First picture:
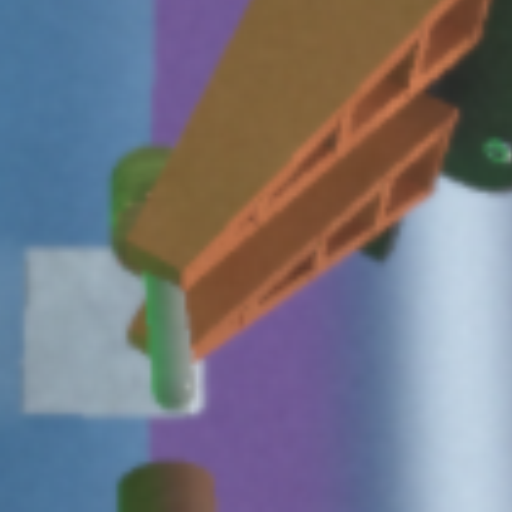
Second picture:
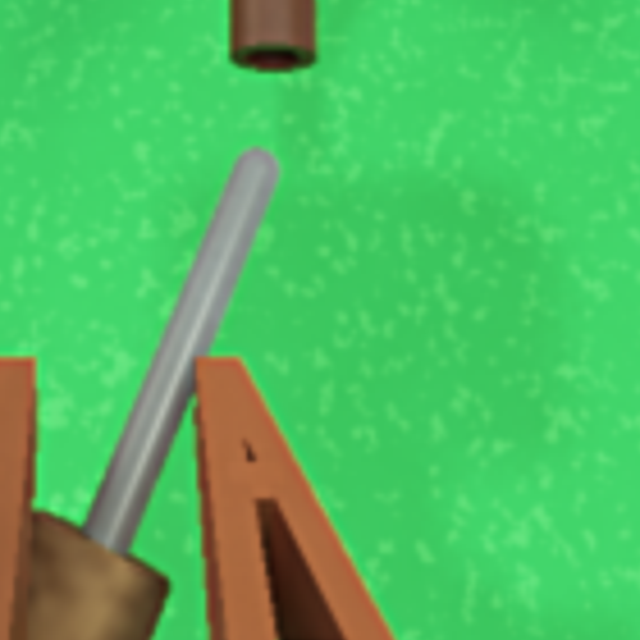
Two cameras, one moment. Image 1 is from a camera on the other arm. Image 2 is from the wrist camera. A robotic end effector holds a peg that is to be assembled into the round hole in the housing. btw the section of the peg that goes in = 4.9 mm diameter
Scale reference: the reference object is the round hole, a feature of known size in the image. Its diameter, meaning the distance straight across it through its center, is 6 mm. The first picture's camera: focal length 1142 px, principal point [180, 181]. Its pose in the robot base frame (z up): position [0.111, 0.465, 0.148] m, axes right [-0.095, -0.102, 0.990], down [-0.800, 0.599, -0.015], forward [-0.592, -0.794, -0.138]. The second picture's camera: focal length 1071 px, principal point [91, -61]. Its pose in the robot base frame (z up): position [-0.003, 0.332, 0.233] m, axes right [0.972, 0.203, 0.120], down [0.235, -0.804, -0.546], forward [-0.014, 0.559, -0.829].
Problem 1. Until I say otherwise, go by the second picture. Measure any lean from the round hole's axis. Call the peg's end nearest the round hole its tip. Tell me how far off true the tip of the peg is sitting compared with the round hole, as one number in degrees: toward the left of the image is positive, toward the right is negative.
-22°
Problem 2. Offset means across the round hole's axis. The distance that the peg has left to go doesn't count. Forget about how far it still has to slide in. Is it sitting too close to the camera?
Yes
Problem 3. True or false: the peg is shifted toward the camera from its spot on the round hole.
True
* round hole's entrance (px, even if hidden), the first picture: [165, 486]
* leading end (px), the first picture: [175, 402]
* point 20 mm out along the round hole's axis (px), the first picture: [156, 326]
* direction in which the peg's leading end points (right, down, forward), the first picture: [0.06, 0.40, -0.92]
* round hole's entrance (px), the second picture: [272, 59]
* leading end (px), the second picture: [265, 150]
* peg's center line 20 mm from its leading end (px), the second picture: [189, 333]
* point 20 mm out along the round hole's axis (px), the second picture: [275, 245]
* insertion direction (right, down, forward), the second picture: [0.06, -0.90, 0.43]
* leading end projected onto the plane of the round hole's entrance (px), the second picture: [264, 53]
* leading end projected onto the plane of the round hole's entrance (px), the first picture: [181, 491]
